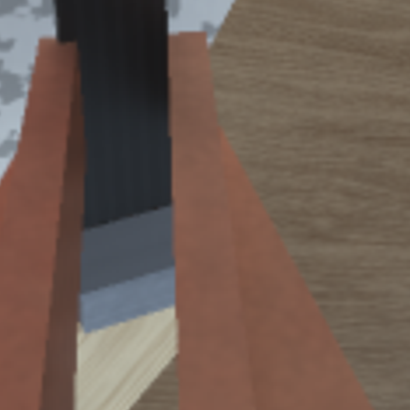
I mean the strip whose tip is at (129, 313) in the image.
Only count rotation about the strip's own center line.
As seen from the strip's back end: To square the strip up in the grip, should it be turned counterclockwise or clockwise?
clockwise
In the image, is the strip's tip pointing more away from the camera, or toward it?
away
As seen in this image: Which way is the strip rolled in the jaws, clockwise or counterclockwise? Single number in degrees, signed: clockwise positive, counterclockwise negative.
-19
